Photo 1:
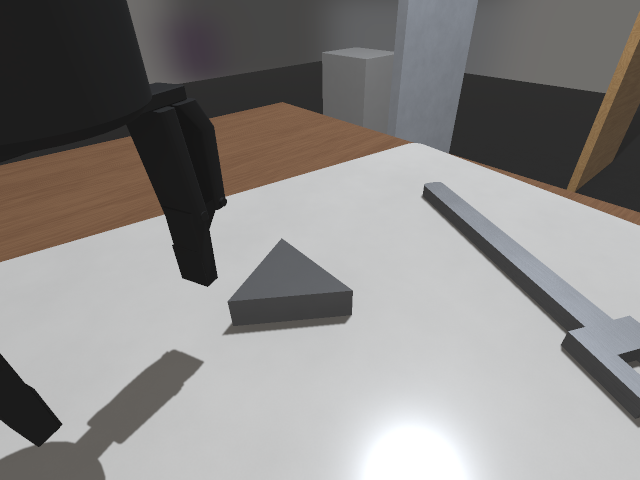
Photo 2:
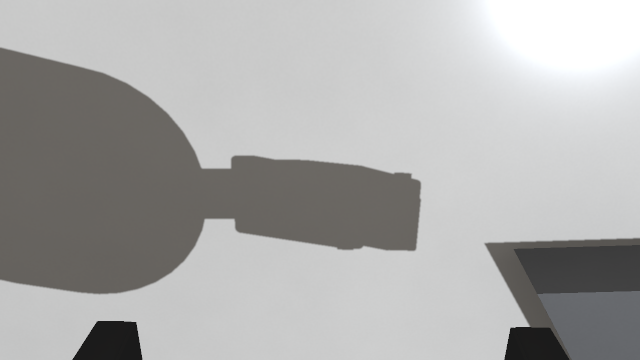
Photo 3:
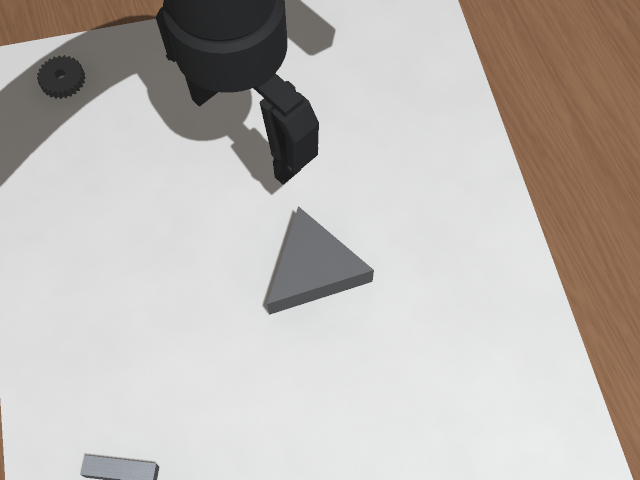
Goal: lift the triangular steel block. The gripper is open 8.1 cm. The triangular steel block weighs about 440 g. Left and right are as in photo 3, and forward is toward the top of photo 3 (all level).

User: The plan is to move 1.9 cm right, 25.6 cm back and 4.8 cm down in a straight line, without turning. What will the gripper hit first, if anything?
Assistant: The wrench
